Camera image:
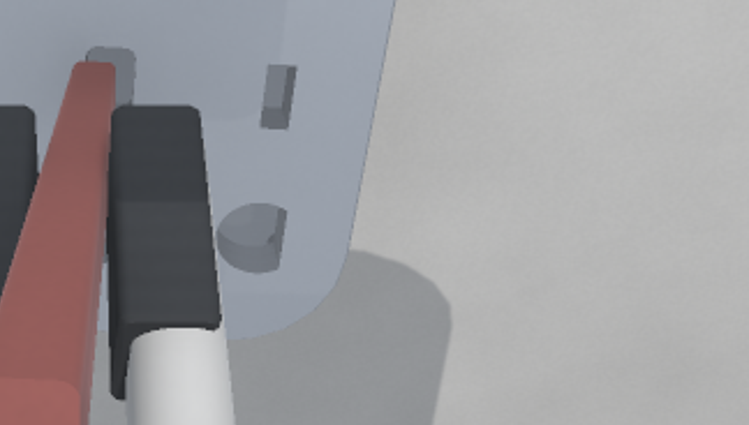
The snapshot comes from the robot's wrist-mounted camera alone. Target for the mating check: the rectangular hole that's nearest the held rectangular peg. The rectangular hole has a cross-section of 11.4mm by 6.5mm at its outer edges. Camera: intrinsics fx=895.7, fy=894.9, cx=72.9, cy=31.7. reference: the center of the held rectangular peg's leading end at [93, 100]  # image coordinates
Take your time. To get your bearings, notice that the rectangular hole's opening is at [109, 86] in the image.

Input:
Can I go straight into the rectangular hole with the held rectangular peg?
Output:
Not yet. Tilt the held rectangular peg's tail end 12° to the far side, pivoting on its tip. Turn it 2° clockwise, as seen from its tail end. Shift the held rectangular peg 0.0018 m right and 0.0012 m to the near side. Then slide it straight in.
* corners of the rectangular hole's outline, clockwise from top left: [86, 45], [136, 48], [131, 125], [83, 122]
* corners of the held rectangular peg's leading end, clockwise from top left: [72, 61], [115, 62], [114, 139], [71, 138]
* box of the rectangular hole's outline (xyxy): [83, 45, 136, 125]
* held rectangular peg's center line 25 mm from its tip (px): [81, 165]
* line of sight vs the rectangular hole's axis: 27°
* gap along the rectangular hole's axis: 0.0023 m
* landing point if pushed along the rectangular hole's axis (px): [94, 92]
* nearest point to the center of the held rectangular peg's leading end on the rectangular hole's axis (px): [108, 94]
